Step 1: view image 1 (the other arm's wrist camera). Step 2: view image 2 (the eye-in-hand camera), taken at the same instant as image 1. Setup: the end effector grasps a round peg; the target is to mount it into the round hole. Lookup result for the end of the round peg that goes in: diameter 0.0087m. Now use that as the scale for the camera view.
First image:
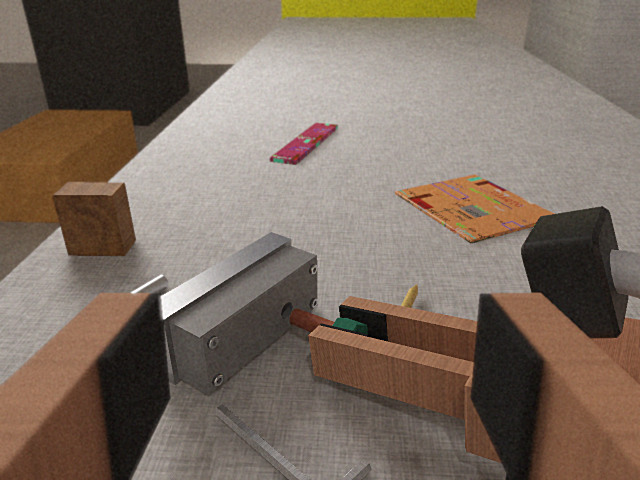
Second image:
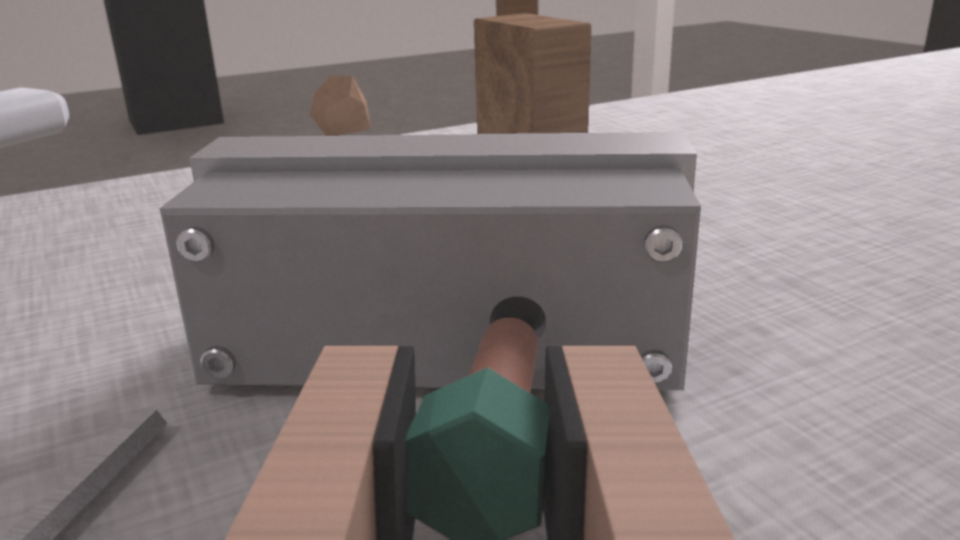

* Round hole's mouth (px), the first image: (286, 310)
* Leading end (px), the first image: (295, 316)
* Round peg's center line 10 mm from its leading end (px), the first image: (310, 322)
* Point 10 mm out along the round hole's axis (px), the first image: (302, 317)
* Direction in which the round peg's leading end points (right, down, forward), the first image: [-0.76, -0.19, 0.62]
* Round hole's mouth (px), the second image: (517, 321)
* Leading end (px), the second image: (510, 344)
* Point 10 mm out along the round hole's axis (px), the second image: (516, 353)
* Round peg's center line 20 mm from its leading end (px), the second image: (494, 403)
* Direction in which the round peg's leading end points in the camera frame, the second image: [0.14, -0.30, 0.94]
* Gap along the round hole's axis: 6.3 mm
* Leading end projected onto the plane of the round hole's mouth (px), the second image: (511, 324)
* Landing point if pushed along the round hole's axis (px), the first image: (285, 312)

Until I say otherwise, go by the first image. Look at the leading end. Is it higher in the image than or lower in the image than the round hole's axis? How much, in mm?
1.1 mm lower

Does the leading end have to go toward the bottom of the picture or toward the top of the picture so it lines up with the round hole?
Up

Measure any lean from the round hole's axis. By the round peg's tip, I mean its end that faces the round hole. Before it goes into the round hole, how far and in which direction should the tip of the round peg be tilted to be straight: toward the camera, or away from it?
7.7° toward the camera

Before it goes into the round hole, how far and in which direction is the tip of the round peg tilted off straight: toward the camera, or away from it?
7.7° away from the camera
